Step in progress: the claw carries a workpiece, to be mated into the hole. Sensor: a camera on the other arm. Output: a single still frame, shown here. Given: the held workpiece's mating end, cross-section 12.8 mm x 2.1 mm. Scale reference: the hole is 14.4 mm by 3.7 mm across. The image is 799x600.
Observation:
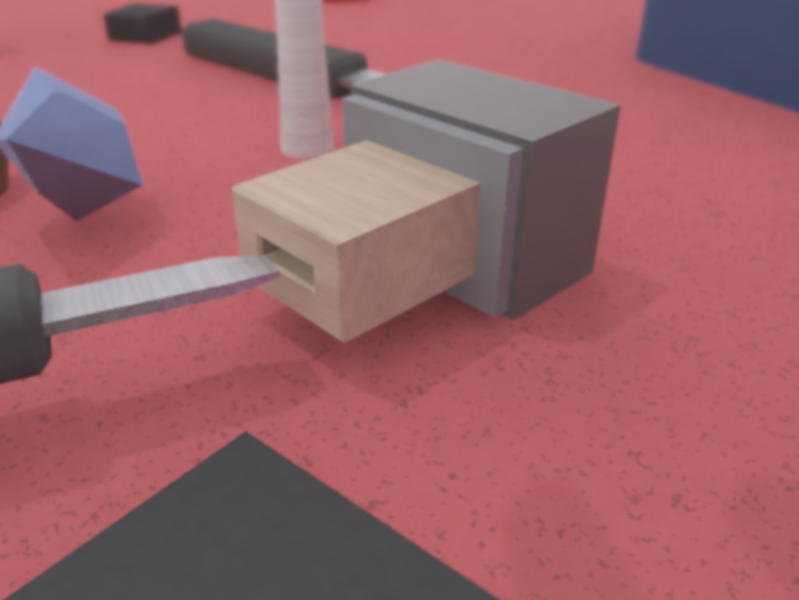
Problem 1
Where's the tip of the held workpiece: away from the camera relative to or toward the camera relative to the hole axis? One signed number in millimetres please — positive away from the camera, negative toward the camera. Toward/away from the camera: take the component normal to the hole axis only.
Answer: -2.3
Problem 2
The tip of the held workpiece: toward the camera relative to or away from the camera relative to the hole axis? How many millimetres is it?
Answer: 2.3 mm toward
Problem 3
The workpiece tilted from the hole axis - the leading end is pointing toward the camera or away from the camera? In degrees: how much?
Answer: 16° toward
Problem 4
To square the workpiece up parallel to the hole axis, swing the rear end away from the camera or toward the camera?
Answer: Toward
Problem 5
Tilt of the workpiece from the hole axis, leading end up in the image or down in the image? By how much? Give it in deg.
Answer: 11° down
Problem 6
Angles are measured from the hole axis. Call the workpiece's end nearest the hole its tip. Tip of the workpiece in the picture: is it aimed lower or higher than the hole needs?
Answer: lower
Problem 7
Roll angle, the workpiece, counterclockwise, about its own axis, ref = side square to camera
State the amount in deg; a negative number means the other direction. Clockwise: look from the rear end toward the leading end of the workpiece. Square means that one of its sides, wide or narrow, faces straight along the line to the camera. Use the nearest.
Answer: -20
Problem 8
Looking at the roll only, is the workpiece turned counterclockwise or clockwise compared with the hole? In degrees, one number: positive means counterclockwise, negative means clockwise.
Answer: +10
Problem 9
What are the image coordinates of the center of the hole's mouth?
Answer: [284, 262]
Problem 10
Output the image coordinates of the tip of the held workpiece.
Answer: [272, 265]
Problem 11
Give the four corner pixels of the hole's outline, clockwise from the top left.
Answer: [258, 238], [311, 268], [312, 288], [260, 257]
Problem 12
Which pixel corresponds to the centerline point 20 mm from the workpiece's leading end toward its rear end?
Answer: [146, 292]
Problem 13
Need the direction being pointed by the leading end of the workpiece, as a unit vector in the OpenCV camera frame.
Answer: [0.93, -0.22, 0.30]
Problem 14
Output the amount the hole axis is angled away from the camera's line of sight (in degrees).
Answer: 60
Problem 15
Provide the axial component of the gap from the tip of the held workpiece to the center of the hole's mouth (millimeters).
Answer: 3.6
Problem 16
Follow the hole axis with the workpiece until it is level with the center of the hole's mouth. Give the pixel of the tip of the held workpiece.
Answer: [290, 257]
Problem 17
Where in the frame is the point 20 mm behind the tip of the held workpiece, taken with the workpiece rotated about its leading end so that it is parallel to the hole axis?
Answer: [161, 312]
